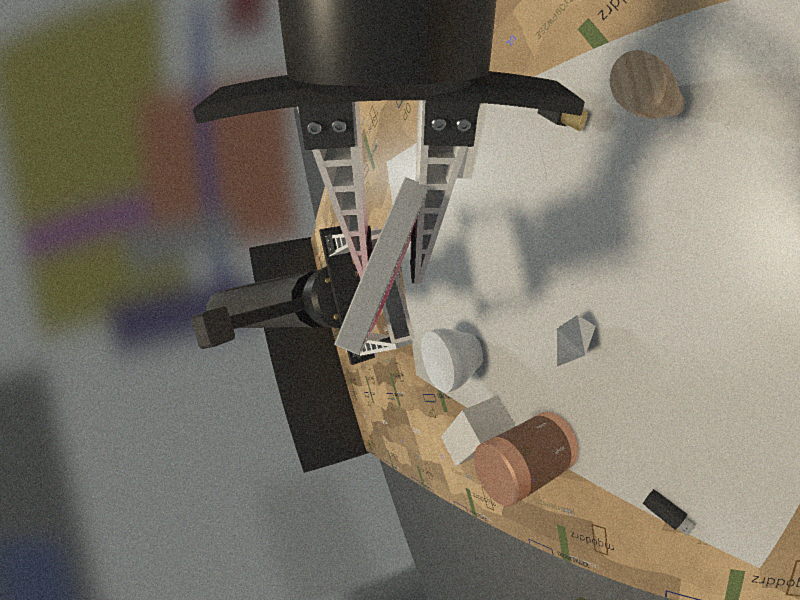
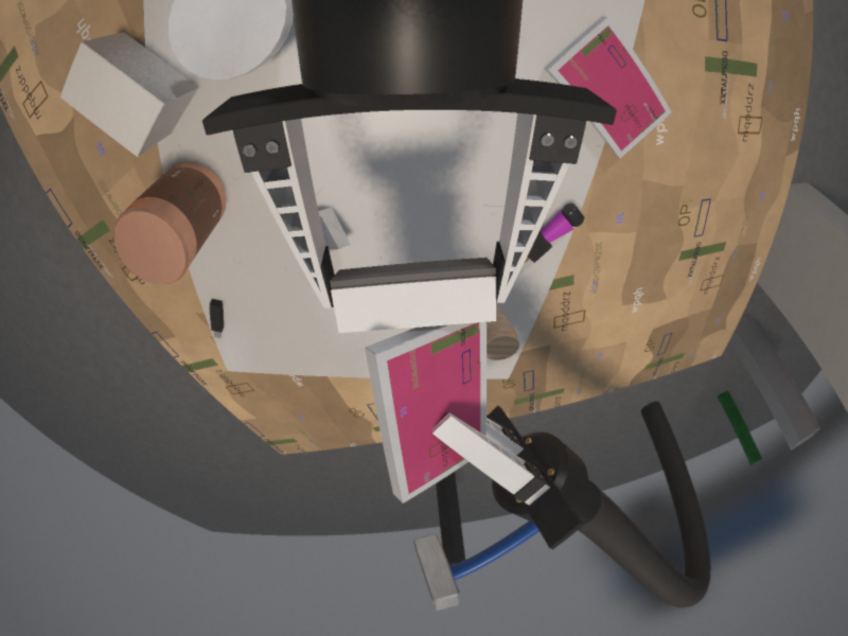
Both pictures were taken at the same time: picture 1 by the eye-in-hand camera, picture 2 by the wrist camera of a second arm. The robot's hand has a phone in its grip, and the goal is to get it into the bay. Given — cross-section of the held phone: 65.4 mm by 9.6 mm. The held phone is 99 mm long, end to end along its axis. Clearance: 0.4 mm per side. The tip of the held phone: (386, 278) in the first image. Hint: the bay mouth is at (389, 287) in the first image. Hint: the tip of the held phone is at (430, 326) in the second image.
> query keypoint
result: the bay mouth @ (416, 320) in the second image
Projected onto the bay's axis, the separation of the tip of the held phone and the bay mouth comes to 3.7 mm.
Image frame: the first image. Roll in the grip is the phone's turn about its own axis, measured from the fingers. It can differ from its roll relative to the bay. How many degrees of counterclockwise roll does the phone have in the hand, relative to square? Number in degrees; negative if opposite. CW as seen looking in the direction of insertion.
-23.9
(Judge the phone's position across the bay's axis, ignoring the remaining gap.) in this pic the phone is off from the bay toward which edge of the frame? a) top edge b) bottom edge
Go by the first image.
a
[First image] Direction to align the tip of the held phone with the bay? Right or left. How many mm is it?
Right, 1.6 mm
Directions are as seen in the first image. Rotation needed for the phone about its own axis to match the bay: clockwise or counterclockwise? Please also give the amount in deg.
Counterclockwise, 37.3 degrees
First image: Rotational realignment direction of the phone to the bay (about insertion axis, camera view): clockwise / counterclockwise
counterclockwise
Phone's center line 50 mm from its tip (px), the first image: (385, 273)
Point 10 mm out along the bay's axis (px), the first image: (389, 287)
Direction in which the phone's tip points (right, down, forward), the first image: [-0.02, -0.01, 1.00]
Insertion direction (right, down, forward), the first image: [-0.02, -0.01, 1.00]
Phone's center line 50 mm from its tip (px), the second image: (437, 411)
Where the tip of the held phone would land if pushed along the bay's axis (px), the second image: (429, 319)
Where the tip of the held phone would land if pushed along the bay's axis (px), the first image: (386, 278)
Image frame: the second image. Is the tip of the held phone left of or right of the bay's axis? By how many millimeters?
Right, 5.9 mm
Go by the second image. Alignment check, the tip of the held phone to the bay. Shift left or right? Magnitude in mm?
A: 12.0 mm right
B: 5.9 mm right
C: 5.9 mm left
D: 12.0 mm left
C
